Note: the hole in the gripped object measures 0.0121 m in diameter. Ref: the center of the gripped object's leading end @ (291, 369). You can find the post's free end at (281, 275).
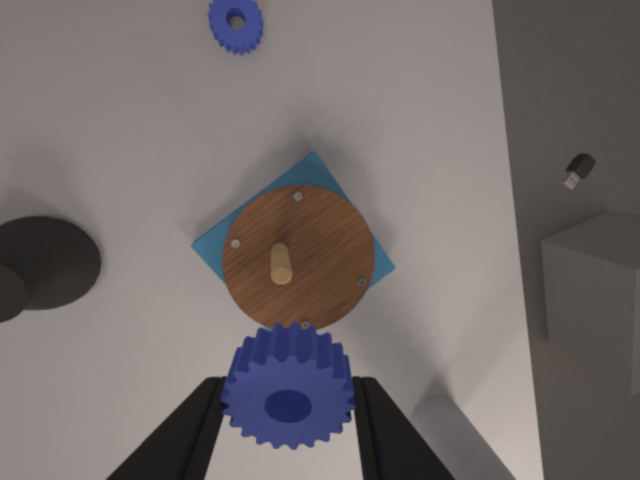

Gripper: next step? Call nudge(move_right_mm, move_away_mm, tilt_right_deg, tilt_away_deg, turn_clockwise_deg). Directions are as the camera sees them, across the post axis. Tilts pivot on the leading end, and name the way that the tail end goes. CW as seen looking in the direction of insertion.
nudge(-0.3, -1.5, 9, -10, 0)
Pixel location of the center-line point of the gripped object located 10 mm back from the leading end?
(288, 401)
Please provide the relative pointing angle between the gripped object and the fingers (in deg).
0 deg
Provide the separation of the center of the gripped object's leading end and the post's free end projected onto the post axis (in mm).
74 mm
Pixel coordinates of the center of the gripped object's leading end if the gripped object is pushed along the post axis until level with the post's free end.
(282, 277)
